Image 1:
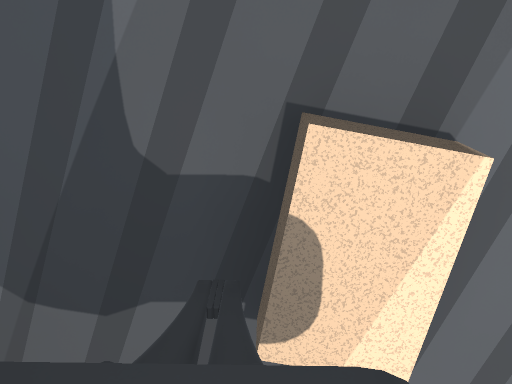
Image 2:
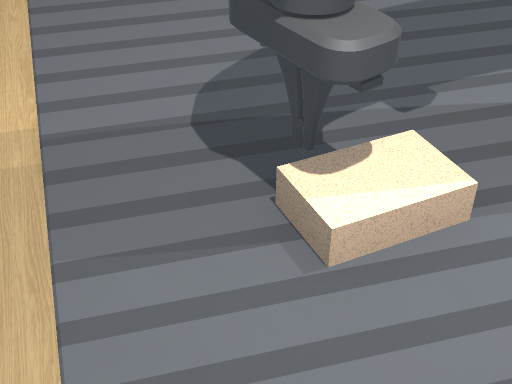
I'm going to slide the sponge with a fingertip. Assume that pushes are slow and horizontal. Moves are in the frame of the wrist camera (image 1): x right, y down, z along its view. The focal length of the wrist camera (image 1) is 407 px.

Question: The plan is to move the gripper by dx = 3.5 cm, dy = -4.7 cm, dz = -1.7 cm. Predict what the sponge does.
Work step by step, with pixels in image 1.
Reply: The push goes from (219, 284) to (310, 167).
In image 1, it goes mostly up.
The center of mass is at (355, 251). Projected to the push's height, it's at (360, 263).
The push's line passes left of the center of mass.
Pushing up, left of the center of mass, turns it clockwise.
Answer: It slides, and turns clockwise by about 10° (seen from above).

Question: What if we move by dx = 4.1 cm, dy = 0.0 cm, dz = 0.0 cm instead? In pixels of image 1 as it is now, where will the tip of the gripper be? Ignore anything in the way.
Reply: (319, 284)

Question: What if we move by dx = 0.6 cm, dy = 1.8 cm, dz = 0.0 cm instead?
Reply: (233, 330)

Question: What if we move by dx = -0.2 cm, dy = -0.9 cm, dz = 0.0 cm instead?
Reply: (214, 263)

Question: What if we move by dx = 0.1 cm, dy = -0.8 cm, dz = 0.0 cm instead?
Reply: (220, 265)
